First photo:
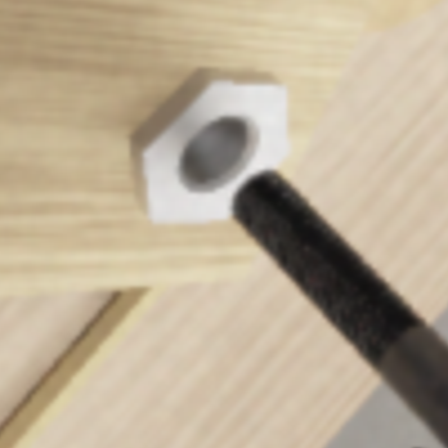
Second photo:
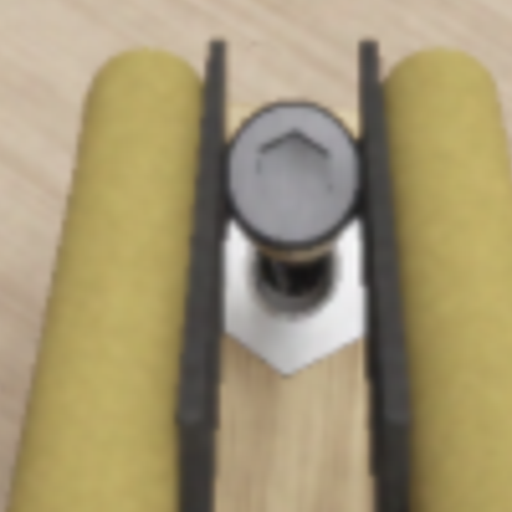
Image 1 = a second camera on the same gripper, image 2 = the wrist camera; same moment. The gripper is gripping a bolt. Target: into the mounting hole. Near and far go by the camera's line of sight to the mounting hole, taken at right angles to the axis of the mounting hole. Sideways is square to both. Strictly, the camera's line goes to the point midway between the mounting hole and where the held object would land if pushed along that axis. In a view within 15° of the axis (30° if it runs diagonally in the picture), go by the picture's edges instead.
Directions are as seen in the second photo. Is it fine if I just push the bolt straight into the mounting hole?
Yes. It's lined up and straight, so slide it straight in.
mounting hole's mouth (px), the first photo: [219, 153]
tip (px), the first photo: [255, 194]
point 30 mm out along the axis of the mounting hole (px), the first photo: [414, 356]
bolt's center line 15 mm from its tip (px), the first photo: [351, 294]
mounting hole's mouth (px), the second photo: [293, 266]
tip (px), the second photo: [293, 260]
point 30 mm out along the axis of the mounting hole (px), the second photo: [292, 214]
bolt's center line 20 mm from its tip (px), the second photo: [293, 226]
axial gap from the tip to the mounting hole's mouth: 6.7 mm
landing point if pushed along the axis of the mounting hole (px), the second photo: [293, 270]
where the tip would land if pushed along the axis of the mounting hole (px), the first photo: [217, 154]
